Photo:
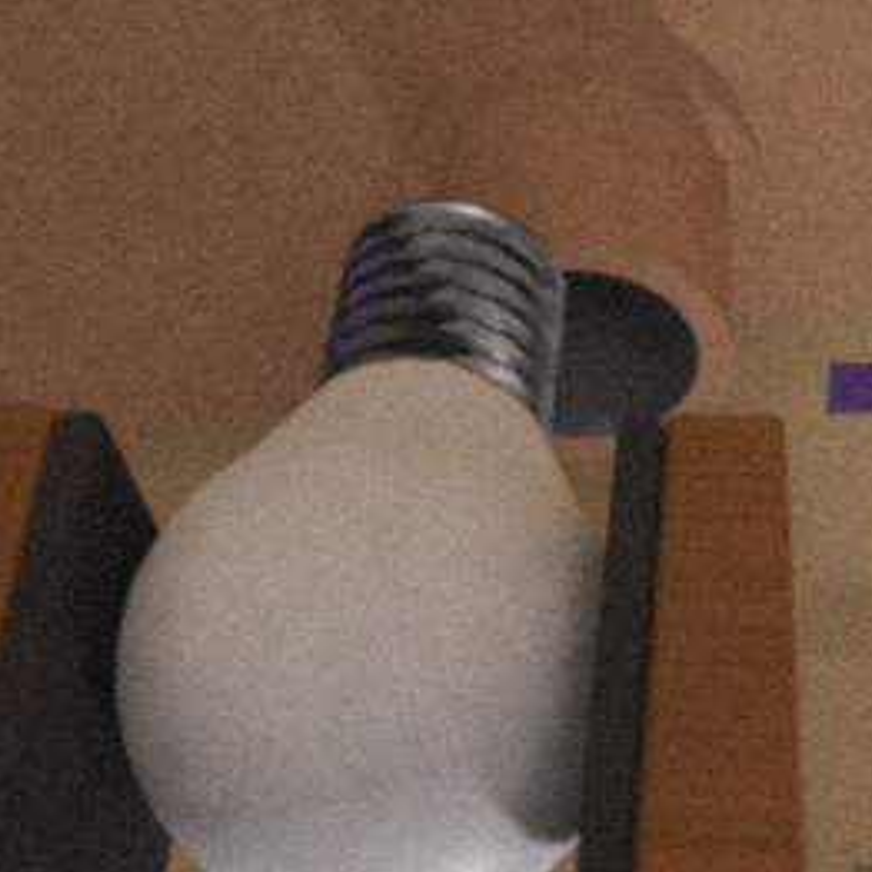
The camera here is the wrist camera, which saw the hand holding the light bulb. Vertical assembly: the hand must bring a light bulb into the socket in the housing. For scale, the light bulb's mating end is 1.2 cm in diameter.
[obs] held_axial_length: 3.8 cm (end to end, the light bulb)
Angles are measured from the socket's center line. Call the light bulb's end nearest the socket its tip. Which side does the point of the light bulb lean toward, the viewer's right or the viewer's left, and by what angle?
The viewer's right, 3.9°
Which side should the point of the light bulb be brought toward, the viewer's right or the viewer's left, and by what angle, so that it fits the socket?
The viewer's left, 3.9°
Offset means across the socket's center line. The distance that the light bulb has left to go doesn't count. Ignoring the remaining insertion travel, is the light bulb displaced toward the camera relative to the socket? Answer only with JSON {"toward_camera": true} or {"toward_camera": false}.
{"toward_camera": true}
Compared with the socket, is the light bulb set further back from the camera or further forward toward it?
Further forward
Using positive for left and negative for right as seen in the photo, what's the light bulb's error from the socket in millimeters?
+6.8 mm
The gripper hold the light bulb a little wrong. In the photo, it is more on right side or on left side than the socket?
Left side
